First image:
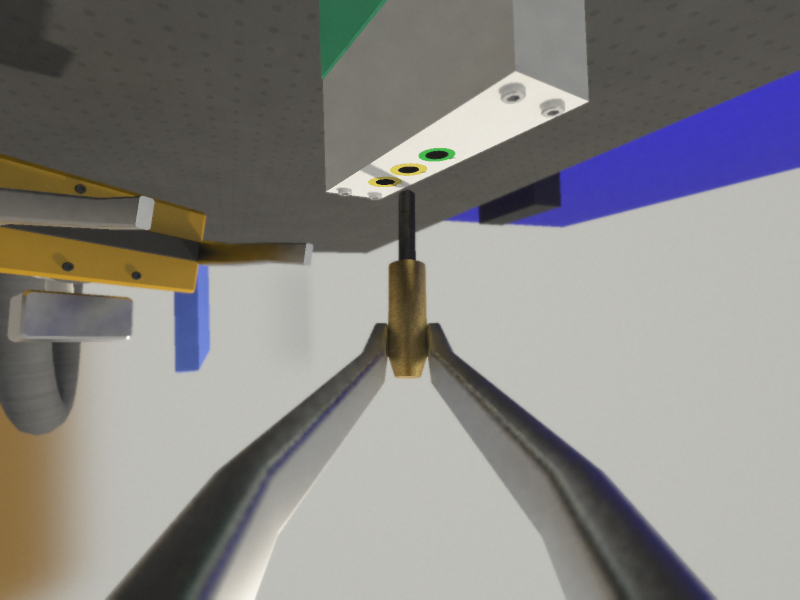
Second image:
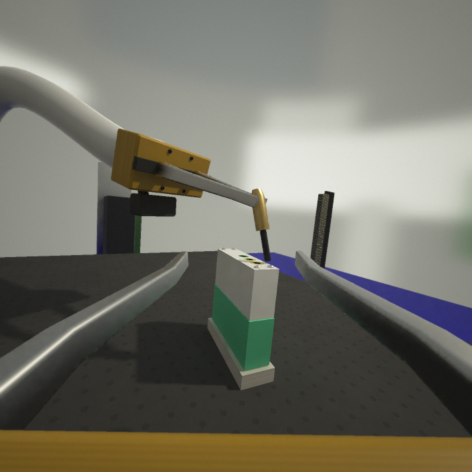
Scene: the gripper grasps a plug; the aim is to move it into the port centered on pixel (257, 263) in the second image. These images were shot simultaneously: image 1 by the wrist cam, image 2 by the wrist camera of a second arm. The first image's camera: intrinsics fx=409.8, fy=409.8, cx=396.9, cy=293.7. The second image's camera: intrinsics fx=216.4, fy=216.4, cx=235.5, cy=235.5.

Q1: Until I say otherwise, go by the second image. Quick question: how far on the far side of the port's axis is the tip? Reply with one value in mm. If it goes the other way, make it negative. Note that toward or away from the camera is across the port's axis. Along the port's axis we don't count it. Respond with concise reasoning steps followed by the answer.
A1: The second image: tip at (267,261), port at (257,263)
The first image: tip at (406,192), port at (385,182)
Let g be the gap along the axis, d the offset away from the second image's camera, and s the offset to the right in the second image
s ≈ 9.9 mm
In the second image it looks 3.0 mm out along the axis: 0.98 g + 0.22 d - 0.01 s = 3.0
In the first image it looks 8.0 mm across the axis (right is positive): 0.89 d + 0.45 s = 8.0
Solving: g = 2.3 mm, d = 4.0 mm
So: 4.0
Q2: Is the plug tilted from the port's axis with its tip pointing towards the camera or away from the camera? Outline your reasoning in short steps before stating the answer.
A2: If it were straight, the plug would be seen about 78° from end-on
It's seen about 83° from end-on
Its rear end leans 83 - 78 = 5° away from the camera, so its tip points towards the camera
So: Towards
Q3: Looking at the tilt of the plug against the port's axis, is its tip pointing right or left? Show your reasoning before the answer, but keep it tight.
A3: Tip at (267,261)
50 mm back along its center line: (259,209)
If it were straight, that would be at (273,208)
The difference has a component of 13.7 px left
At about 1.07 px/mm, that's 13.7 / 1.07 = 12.8 mm
Its rear end leans asin(12.8 / 50) = 15° that way, so its tip points right
So: Right
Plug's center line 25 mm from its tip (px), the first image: (407,253)
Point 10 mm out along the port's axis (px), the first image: (386,209)
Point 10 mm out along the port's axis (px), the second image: (258,252)
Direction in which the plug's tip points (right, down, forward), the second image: [0.16, 0.99, -0.02]
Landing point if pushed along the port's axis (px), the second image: (267,263)
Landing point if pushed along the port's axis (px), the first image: (406,187)
